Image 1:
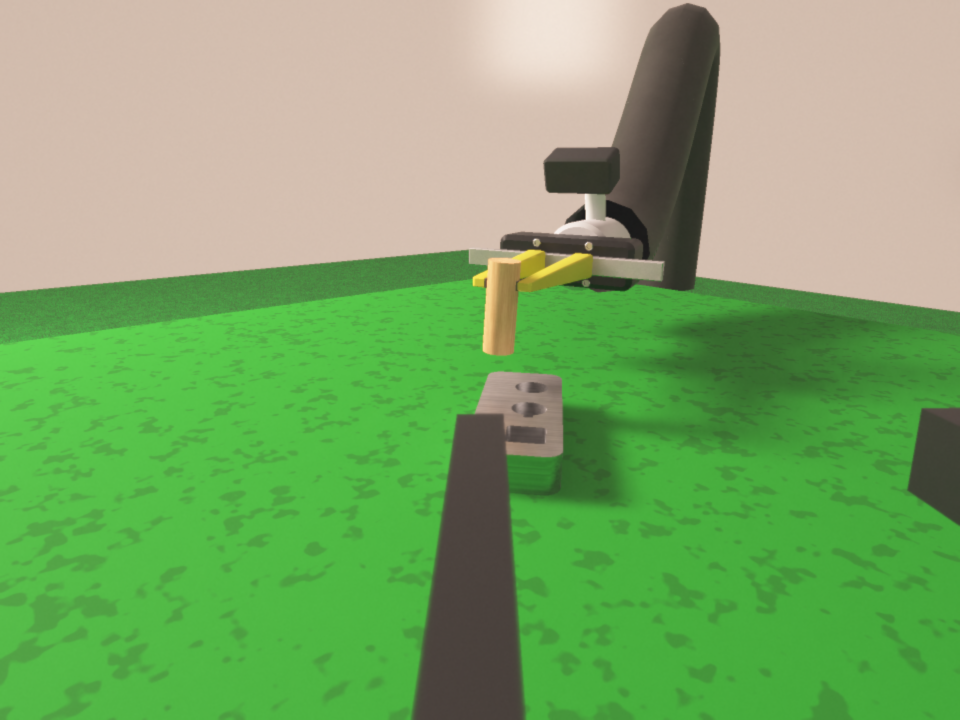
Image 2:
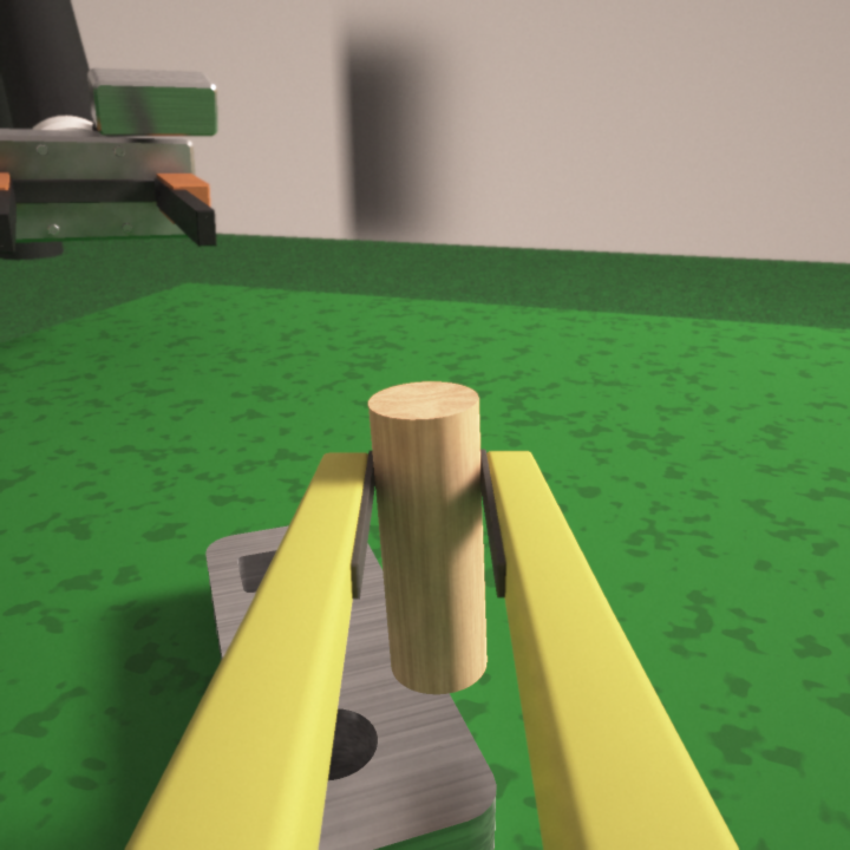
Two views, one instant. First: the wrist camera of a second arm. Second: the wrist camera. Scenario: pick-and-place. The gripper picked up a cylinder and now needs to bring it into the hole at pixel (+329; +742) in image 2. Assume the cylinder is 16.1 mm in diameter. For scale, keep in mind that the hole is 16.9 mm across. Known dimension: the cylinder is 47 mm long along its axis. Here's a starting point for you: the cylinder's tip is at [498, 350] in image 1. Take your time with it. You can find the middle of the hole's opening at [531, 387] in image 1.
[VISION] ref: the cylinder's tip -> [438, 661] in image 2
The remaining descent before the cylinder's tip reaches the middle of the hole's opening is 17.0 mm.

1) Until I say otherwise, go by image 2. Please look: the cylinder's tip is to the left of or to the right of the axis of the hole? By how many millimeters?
Right, 19 mm

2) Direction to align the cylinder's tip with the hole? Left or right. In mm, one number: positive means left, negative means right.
19

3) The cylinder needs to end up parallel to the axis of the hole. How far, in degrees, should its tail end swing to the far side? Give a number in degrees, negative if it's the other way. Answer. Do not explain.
-0.5

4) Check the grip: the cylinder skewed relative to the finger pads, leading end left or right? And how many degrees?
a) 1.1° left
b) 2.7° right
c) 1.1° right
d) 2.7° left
b

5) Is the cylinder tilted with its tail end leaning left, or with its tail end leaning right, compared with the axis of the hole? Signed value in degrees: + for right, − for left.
-2.6

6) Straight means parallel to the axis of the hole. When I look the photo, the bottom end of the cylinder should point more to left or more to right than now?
left
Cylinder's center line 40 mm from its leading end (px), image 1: [503, 274]
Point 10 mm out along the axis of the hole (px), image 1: [532, 368]
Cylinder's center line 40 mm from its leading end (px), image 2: [425, 442]
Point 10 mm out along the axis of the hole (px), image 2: [326, 697]
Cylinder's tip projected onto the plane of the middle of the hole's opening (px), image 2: [438, 740]
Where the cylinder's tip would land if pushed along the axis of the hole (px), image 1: [497, 381]

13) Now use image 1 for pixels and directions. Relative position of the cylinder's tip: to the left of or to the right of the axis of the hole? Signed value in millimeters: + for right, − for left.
-18

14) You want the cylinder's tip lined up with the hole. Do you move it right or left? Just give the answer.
Right
